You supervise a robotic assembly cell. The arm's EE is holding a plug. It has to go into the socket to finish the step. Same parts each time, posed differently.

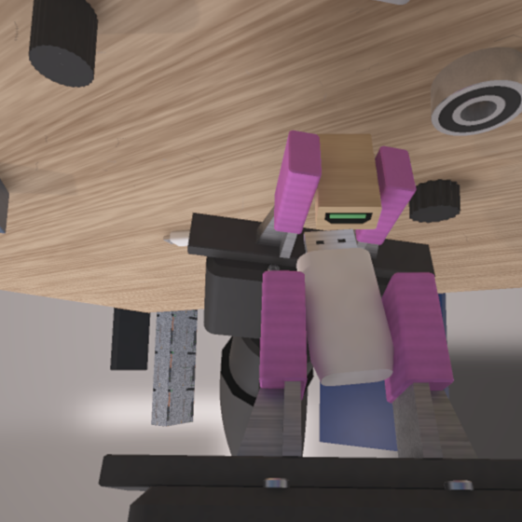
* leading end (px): (327, 235)
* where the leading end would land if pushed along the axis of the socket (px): (325, 205)

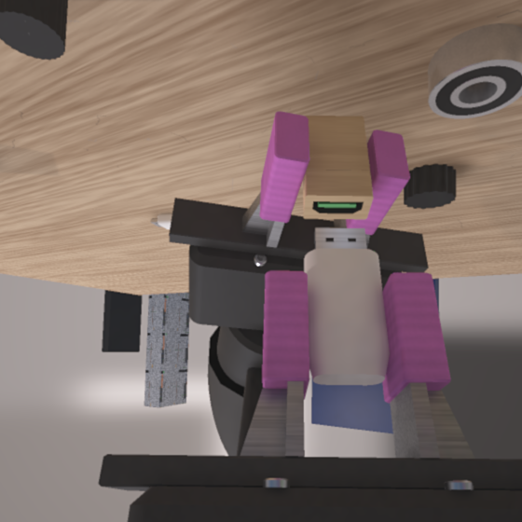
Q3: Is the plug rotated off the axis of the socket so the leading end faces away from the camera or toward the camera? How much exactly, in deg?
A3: 0°
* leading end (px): (338, 232)
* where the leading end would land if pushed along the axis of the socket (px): (337, 207)

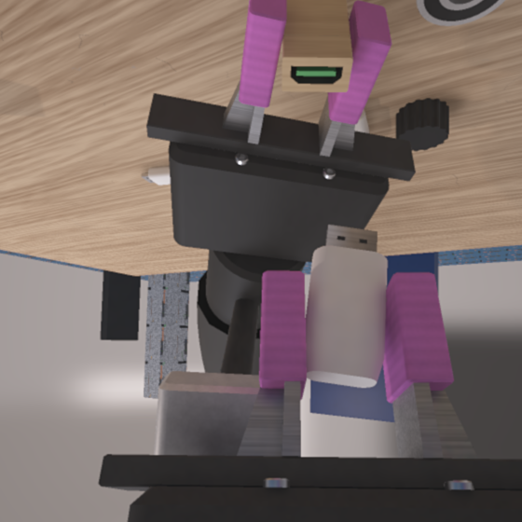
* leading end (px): (351, 232)
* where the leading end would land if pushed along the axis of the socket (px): (343, 132)
